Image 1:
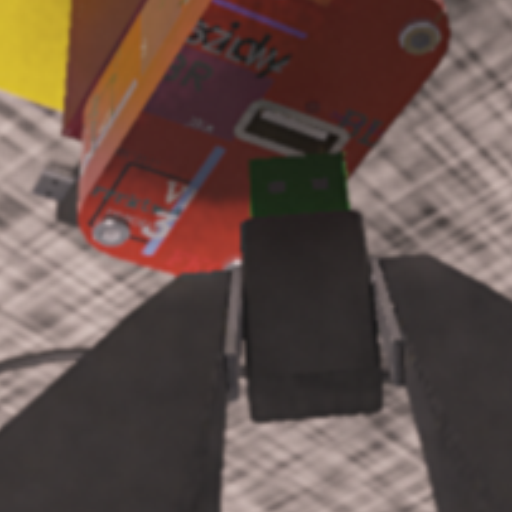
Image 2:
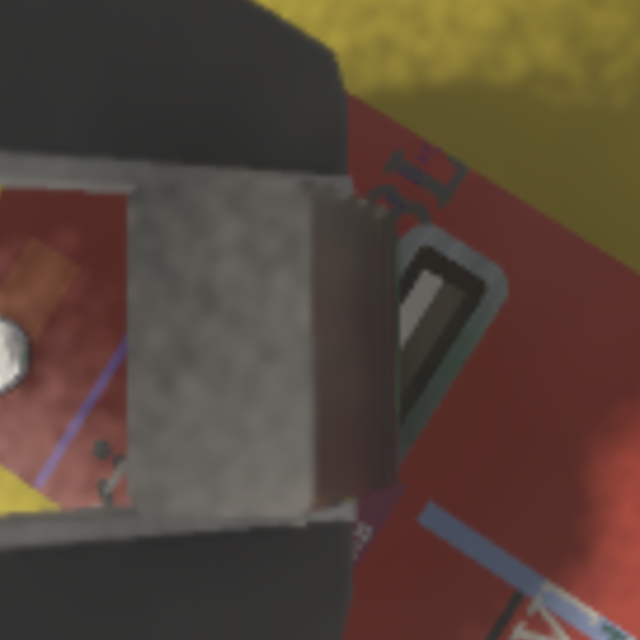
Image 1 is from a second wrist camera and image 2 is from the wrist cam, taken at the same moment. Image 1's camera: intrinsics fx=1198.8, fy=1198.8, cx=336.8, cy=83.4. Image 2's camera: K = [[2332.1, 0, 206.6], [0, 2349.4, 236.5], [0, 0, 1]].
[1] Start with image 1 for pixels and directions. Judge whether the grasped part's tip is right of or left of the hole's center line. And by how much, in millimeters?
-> 0 mm
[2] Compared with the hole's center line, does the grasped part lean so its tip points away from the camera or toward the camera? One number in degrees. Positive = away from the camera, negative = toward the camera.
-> 1
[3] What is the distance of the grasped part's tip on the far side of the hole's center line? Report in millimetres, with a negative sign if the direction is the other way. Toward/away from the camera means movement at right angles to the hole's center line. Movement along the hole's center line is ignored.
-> -1
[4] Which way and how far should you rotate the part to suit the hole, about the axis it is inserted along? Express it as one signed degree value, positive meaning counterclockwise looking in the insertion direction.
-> -33°
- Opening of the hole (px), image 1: (292, 133)
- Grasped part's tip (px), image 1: (296, 166)
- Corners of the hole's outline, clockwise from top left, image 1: (260, 105), (341, 135), (322, 160), (242, 131)
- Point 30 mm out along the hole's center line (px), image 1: (318, 311)
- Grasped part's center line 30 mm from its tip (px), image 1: (312, 359)
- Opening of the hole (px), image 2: (401, 350)
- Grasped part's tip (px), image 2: (361, 347)
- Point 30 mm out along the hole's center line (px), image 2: (307, 325)
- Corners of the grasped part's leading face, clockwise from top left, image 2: (322, 241), (399, 240), (401, 453), (323, 453)
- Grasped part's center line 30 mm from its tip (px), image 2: (243, 347)
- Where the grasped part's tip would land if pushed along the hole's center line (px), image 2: (382, 352)
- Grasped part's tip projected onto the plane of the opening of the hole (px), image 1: (291, 127)
